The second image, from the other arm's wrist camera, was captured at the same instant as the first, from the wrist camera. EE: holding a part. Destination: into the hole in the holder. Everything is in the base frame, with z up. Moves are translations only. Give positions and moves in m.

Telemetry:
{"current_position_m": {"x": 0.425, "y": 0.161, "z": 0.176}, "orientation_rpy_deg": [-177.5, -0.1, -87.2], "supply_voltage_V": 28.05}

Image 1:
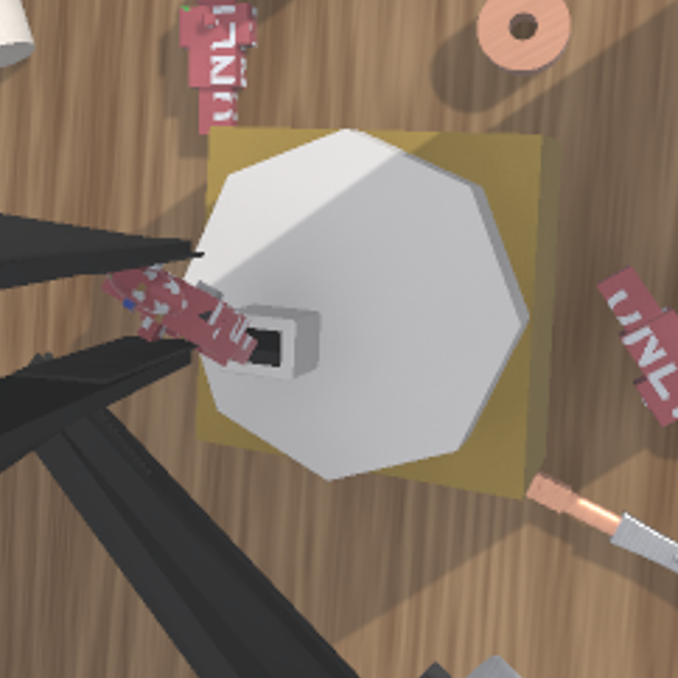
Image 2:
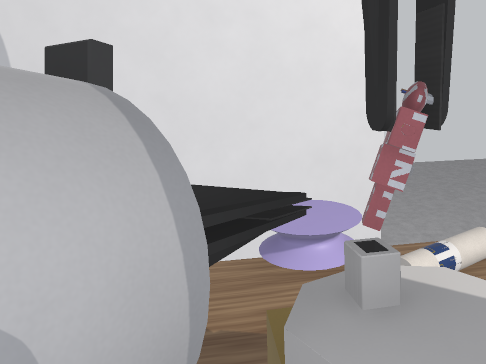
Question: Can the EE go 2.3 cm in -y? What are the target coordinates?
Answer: {"x": 0.425, "y": 0.138, "z": 0.176}
